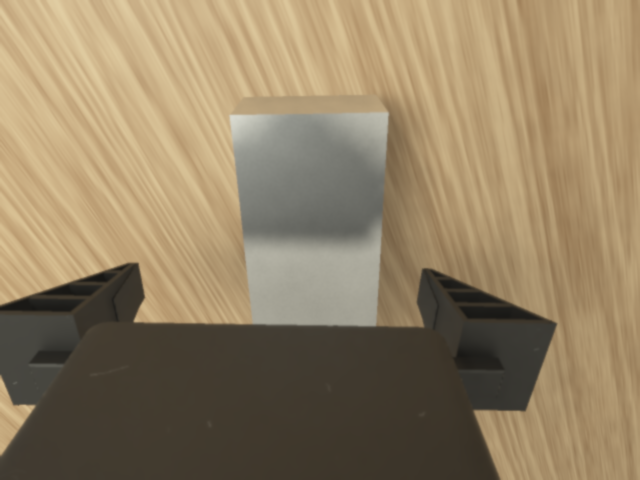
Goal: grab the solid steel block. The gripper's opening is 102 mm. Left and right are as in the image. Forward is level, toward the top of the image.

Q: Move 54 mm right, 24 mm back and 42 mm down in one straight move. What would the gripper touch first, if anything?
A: The solid steel block
